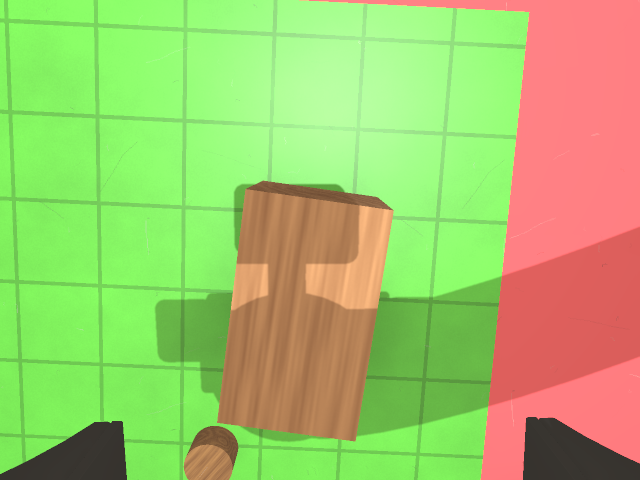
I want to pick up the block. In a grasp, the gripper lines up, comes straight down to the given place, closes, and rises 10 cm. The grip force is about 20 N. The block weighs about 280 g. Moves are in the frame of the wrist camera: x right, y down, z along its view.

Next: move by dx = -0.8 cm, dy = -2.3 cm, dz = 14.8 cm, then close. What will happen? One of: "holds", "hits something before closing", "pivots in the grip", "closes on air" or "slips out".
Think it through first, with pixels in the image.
Open fingertips: (220, 284) and (389, 283)
Their height above the table: 5.0 cm
Way in: clear.
The fingers overlap it by 1.9 cm from their tips.
Width at the pads: 6.5 cm
Once gripped, the pads press on it about 10° from head-on.
Weight: about 280 g
Center of mass: (304, 298), 1.2 cm horizontally from the middle of where it's gripped
The pads can hold that.
Answer: holds

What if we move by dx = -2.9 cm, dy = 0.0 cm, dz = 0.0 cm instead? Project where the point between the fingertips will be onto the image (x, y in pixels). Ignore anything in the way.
(177, 456)
